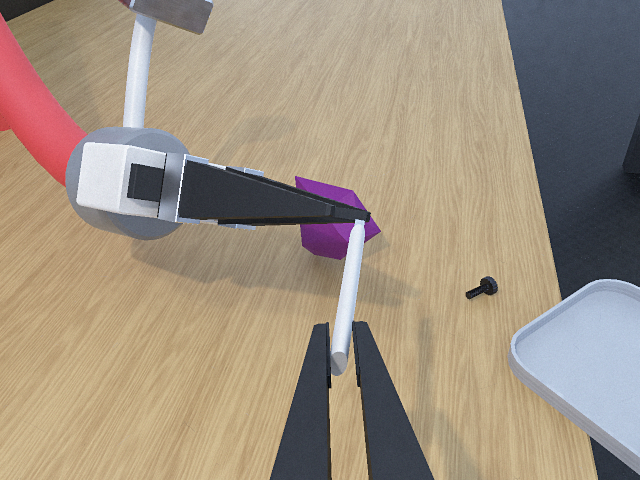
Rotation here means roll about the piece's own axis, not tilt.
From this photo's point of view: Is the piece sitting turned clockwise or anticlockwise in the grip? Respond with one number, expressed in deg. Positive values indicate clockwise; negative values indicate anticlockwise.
11
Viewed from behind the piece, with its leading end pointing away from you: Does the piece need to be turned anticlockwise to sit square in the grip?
yes
